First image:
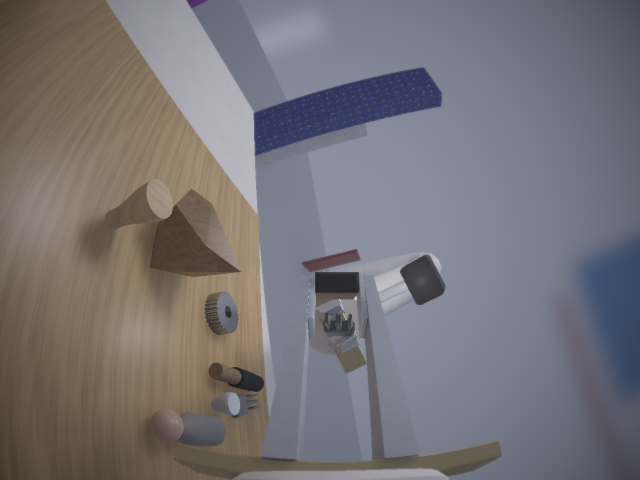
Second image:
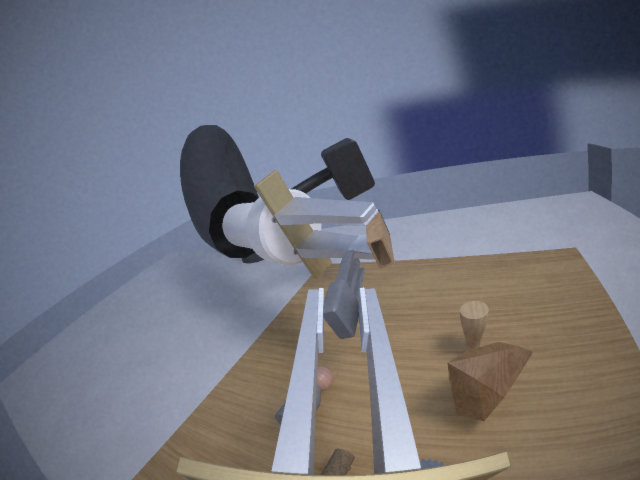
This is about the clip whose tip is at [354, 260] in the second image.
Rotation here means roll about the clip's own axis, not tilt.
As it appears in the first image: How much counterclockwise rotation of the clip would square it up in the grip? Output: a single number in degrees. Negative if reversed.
29
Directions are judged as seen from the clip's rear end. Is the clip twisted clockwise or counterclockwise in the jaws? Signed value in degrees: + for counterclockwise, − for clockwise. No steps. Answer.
29
